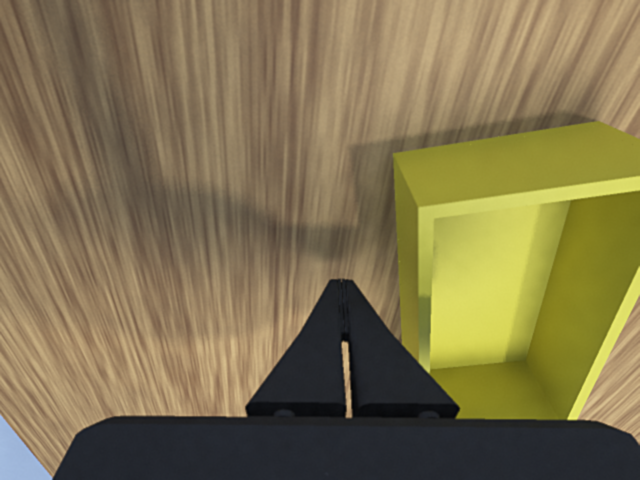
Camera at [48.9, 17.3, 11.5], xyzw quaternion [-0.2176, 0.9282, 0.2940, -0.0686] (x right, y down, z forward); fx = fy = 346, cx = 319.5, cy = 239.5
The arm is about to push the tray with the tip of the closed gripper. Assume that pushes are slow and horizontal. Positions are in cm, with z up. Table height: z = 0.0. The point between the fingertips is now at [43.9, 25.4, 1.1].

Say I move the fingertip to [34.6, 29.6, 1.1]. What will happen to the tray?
It slides, and turns counterclockwise by about 20° (seen from above).
